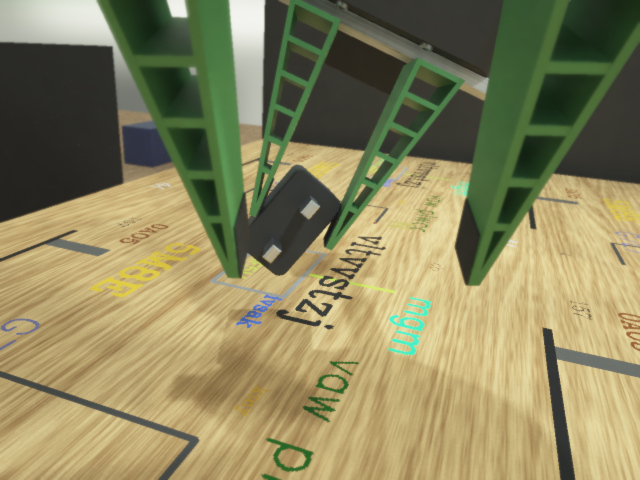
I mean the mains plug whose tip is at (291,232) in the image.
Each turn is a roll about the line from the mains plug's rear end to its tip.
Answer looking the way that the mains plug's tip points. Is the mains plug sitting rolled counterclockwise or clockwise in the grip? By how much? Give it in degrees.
Counterclockwise, 16.5 degrees
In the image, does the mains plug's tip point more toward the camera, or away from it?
Toward
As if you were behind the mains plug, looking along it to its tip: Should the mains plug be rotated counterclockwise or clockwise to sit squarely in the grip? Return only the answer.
Clockwise
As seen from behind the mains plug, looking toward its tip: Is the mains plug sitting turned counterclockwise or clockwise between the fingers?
Counterclockwise
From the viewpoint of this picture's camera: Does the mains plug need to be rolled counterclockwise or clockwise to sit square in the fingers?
Counterclockwise
